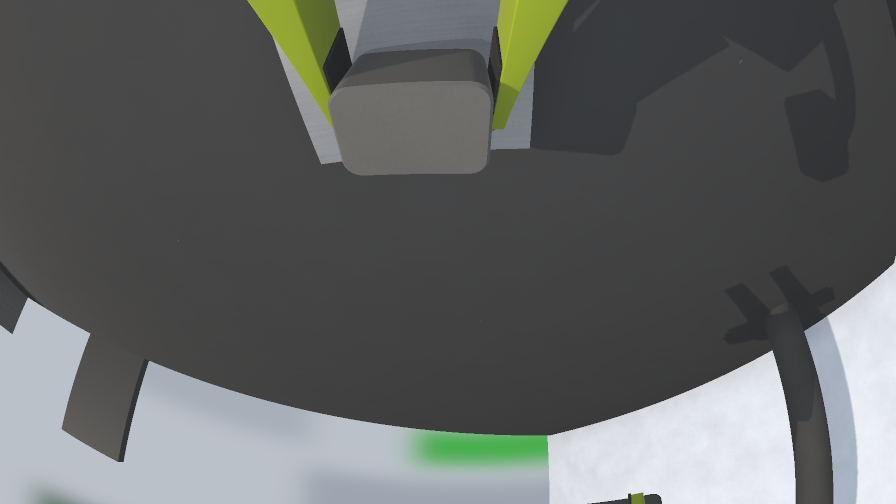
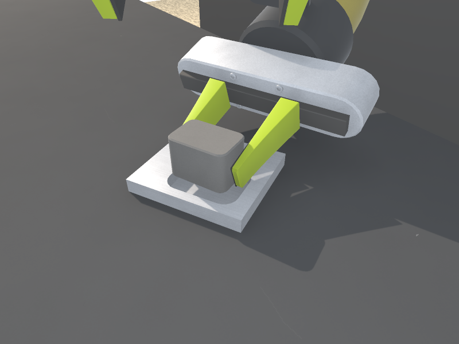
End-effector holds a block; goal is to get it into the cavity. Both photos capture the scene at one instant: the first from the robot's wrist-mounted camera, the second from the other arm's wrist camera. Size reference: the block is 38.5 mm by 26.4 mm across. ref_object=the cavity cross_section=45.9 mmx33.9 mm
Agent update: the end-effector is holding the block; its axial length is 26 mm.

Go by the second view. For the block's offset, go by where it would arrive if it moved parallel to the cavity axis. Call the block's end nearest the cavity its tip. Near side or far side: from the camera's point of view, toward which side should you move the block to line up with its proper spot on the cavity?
Near side

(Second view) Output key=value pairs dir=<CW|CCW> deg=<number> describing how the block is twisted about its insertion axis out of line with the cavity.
dir=CW deg=4

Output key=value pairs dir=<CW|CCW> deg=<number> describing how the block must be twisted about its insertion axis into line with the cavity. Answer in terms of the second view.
dir=CCW deg=4

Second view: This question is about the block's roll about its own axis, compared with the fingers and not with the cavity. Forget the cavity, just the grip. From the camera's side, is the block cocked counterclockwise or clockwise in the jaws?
counterclockwise

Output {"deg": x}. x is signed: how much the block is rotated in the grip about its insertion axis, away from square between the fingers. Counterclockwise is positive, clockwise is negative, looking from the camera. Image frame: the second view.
{"deg": 3}

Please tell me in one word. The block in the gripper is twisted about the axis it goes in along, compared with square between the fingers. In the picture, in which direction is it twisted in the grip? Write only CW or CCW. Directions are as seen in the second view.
CCW

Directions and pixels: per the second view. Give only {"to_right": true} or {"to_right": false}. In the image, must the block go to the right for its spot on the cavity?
{"to_right": true}

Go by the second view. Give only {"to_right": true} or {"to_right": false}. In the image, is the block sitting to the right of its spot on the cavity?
{"to_right": false}

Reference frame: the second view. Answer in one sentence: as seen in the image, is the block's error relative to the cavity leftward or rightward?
Its error is leftward.
